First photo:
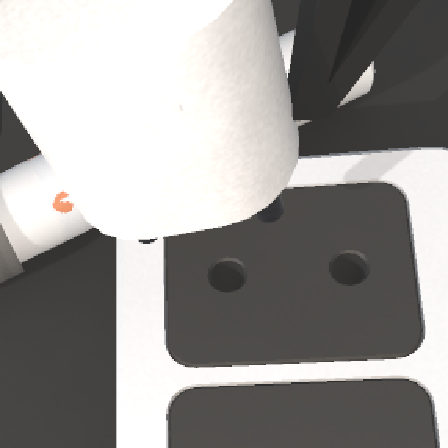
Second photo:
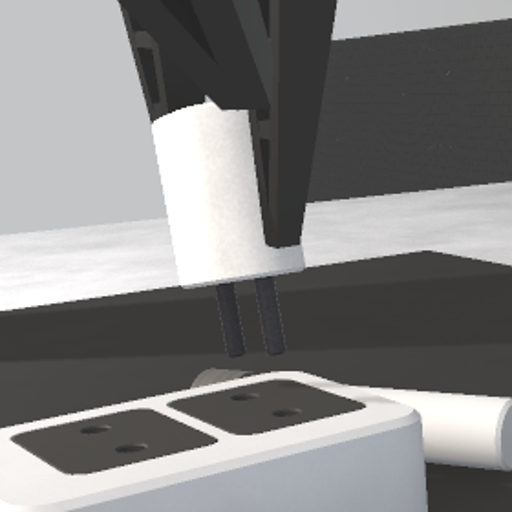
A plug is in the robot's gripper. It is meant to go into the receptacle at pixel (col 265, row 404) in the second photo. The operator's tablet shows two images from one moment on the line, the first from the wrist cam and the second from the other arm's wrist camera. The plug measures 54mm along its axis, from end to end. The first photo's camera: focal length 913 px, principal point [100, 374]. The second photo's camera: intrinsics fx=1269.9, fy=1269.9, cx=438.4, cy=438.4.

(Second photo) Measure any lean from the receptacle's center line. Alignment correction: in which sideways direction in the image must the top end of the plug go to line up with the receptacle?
Right

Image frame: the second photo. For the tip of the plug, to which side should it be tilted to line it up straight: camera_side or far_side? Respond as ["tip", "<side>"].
["tip", "far_side"]

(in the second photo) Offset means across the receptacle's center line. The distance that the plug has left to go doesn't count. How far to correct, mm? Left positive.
-0.8 mm

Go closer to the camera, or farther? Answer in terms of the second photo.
Closer.

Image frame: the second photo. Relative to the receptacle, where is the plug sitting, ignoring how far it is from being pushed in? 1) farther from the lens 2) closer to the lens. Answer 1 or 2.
1
